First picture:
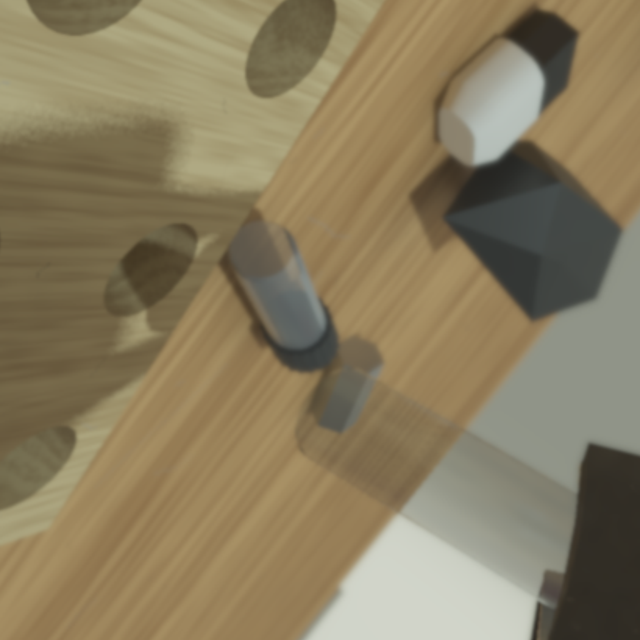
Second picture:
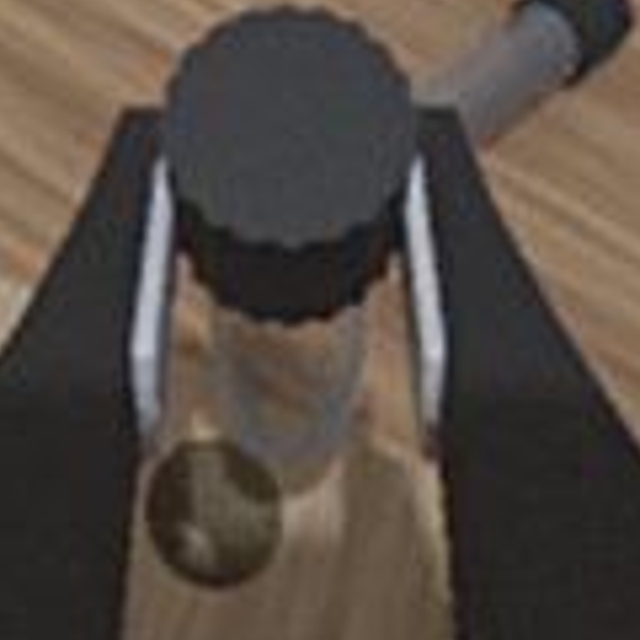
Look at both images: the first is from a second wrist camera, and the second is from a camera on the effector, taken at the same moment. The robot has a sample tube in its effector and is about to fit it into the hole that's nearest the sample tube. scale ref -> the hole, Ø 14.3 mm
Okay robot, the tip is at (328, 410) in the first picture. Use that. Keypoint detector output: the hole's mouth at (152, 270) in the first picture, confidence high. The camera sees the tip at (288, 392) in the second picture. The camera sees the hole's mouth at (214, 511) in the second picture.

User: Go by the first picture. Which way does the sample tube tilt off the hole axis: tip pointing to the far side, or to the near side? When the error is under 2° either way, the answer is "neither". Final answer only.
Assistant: far side
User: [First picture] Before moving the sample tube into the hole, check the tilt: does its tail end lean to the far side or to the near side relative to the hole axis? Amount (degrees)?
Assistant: near side, 16°
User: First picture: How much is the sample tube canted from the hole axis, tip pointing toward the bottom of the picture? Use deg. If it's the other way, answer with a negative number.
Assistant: 8
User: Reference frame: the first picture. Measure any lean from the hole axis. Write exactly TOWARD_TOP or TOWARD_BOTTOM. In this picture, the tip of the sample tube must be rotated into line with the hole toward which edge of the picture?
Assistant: TOWARD_TOP
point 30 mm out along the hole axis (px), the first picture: (341, 428)
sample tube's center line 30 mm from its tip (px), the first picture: (533, 531)
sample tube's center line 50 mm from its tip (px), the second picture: (288, 132)
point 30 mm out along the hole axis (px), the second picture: (302, 385)
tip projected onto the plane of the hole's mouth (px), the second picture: (210, 505)
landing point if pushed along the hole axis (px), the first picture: (156, 267)
